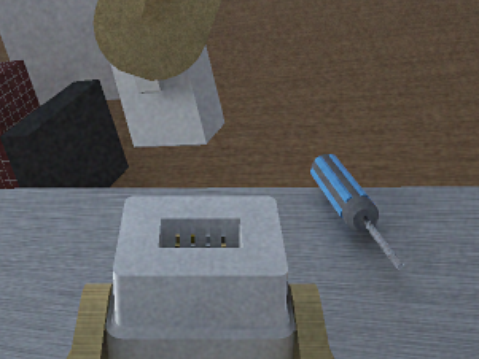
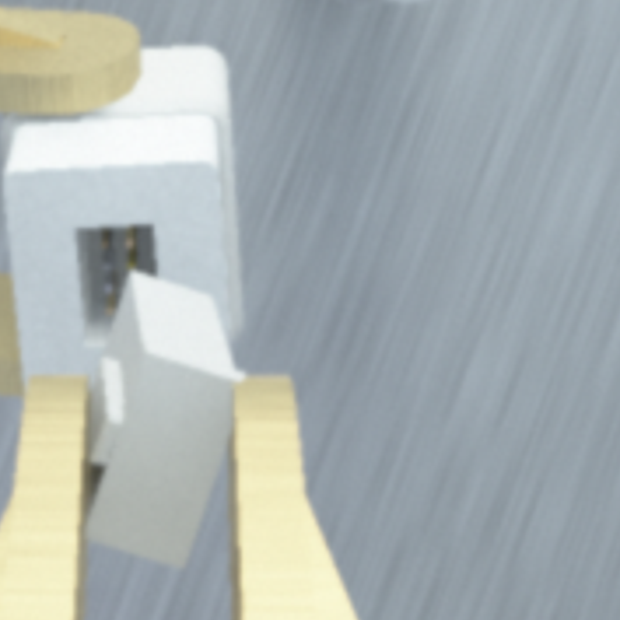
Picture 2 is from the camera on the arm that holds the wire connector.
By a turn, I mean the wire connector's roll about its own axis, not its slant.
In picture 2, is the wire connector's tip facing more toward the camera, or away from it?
Away
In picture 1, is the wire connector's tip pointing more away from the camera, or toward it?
Away
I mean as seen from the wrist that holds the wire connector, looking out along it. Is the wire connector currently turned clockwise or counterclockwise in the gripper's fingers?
Clockwise
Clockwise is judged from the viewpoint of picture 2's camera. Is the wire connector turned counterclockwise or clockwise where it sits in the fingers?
Clockwise
